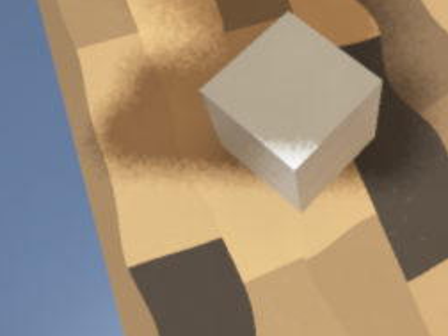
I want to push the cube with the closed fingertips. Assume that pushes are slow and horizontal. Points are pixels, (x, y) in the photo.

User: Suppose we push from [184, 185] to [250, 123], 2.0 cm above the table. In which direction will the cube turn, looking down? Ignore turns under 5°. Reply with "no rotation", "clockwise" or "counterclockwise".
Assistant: clockwise
